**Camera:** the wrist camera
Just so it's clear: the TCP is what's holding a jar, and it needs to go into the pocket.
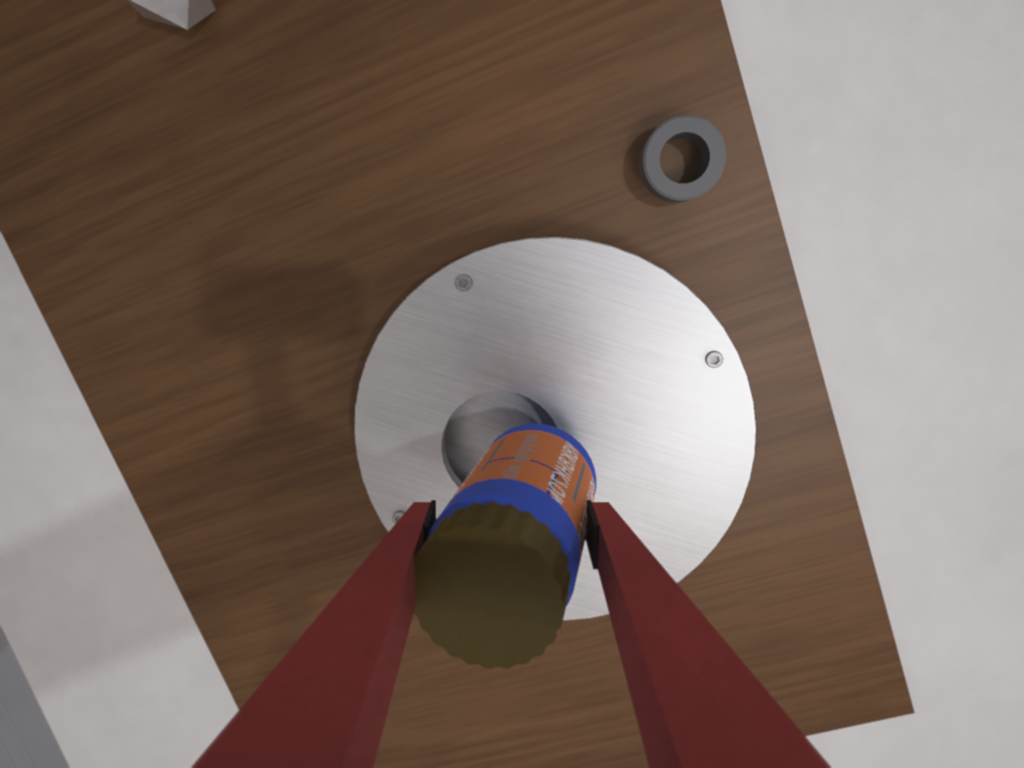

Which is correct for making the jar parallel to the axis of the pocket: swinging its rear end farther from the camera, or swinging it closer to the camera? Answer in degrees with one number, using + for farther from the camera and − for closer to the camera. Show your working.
Leading end at [539, 476]
50 mm back along its center line: [504, 553]
If it were straight, that would be at [527, 550]
The difference has a component of 9.6 px farther from the camera
At about 3.59 px/mm, that's 9.6 / 3.59 = 2.7 mm
Its rear end leans asin(2.7 / 50) = 3° that way, so its leading end points closer to the camera
Answer: -3

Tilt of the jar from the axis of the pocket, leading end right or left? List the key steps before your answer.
Leading end at [539, 476]
50 mm back along its center line: [504, 553]
If it were straight, that would be at [527, 550]
The difference has a component of 21.2 px left
At about 3.96 px/mm, that's 21.2 / 3.96 = 5.4 mm
Its rear end leans asin(5.4 / 50) = 6° that way, so its leading end points right
Answer: right
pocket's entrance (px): [501, 449]
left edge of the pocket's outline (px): [442, 434]
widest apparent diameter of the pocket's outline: 122 px
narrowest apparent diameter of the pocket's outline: 114 px
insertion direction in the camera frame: [0.10, -0.22, 0.97]
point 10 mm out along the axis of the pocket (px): [497, 459]
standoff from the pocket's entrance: 16.3 mm
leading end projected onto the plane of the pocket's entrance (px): [541, 459]
